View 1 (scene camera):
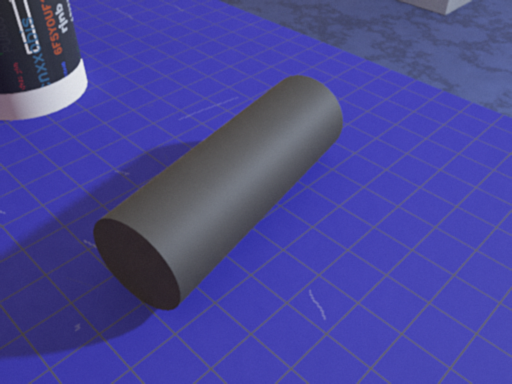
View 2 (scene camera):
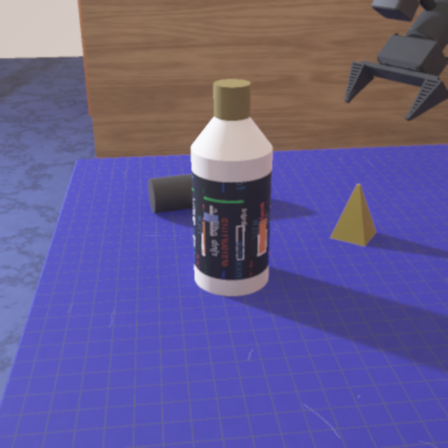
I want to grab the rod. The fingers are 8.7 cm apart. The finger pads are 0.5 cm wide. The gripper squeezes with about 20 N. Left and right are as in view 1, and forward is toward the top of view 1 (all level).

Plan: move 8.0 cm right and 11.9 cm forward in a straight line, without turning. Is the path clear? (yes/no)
yes
